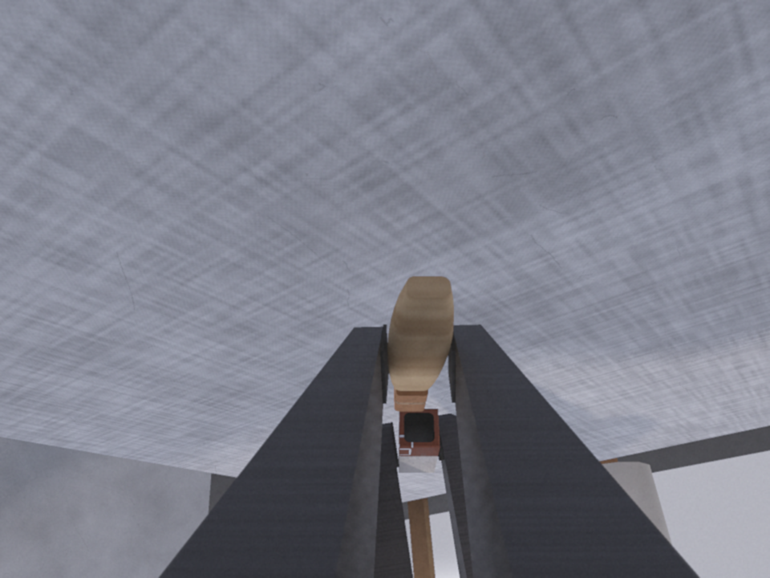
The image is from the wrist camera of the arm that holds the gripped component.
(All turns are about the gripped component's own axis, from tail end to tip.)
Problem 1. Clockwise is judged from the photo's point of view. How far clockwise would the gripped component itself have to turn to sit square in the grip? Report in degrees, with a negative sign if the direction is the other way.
1.1
